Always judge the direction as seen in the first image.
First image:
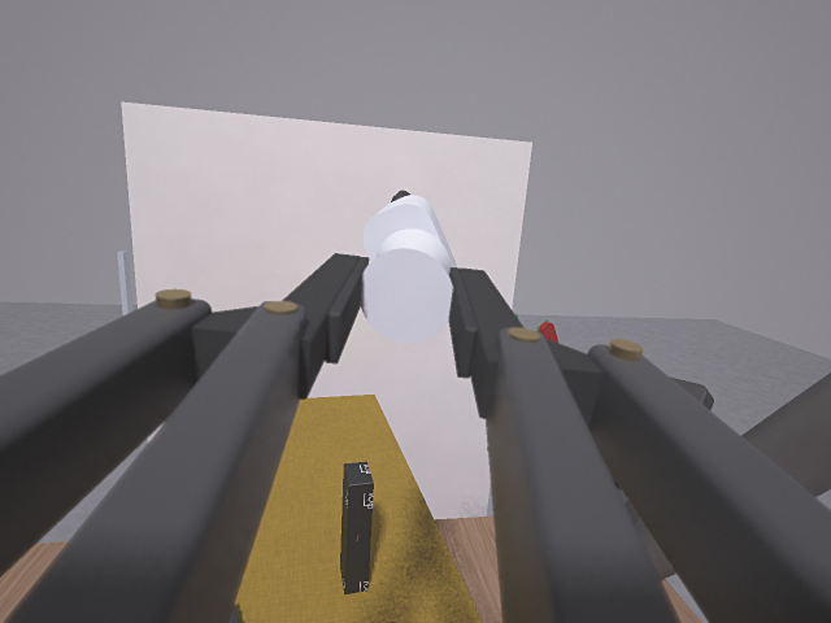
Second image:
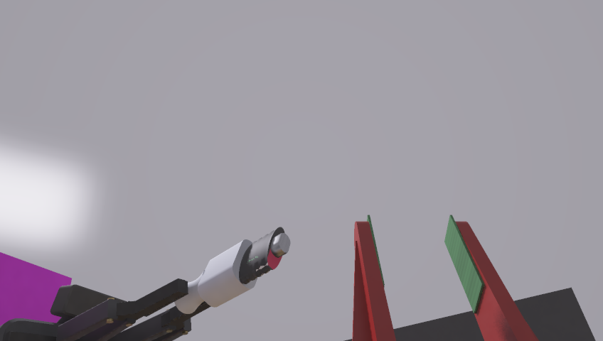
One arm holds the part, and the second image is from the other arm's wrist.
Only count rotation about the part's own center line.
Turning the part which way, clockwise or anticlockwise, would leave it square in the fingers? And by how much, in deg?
Clockwise, 30°
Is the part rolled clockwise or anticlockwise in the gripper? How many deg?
Anticlockwise, 30°
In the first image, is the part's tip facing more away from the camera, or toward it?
Away
